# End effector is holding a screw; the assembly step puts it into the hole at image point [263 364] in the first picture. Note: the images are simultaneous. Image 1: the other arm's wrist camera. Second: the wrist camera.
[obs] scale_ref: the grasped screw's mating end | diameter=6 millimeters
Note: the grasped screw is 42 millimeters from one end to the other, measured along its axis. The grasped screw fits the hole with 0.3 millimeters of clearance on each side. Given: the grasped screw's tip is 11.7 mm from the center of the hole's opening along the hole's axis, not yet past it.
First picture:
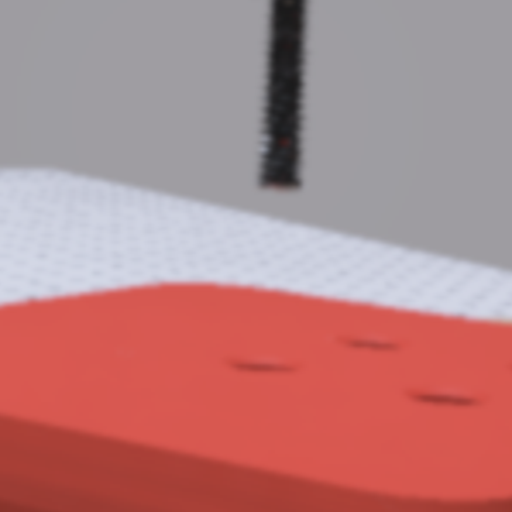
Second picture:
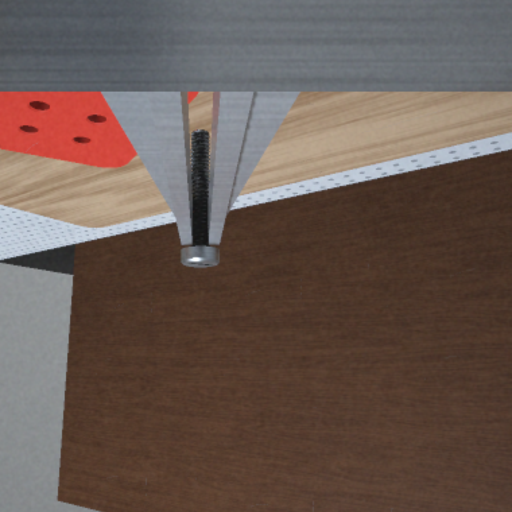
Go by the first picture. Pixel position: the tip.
(279, 188)
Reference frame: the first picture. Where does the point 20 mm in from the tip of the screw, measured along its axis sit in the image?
(287, 19)
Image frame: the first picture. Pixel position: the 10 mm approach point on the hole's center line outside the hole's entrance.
(268, 256)
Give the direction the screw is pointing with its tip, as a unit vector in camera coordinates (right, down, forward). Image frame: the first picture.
[-0.05, 1.00, 0.05]
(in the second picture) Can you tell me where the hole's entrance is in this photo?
(39, 107)
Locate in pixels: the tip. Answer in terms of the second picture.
(200, 133)
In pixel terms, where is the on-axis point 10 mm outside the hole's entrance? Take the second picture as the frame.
(37, 134)
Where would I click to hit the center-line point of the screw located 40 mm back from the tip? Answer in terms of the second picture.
(200, 258)
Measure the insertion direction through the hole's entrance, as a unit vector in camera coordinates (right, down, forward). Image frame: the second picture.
[0.00, -0.96, 0.27]
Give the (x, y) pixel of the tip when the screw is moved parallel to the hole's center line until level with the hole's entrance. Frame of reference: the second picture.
(200, 99)
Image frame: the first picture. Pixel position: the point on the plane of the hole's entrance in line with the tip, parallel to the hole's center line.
(274, 285)
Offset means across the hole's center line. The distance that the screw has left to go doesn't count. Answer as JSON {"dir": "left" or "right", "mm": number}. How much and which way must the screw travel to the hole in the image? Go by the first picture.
{"dir": "left", "mm": 0.7}
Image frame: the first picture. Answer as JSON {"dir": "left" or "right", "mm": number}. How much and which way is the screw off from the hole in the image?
{"dir": "right", "mm": 0.7}
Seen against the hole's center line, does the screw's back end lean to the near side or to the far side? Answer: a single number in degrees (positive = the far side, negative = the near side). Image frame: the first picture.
0.0
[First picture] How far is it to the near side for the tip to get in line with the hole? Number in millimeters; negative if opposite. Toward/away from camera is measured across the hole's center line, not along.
53.2
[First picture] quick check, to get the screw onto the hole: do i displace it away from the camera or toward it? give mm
toward the camera, 53.2 mm
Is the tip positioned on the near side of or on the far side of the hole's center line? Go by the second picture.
Near side
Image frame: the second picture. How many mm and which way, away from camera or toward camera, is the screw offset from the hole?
14.1 mm toward the camera.
